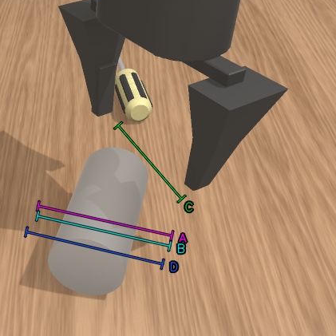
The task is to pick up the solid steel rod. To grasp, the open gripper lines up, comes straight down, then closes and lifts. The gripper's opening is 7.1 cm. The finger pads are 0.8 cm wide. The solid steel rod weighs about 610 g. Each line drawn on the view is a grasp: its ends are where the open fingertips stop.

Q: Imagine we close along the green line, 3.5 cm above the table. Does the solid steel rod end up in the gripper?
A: No.
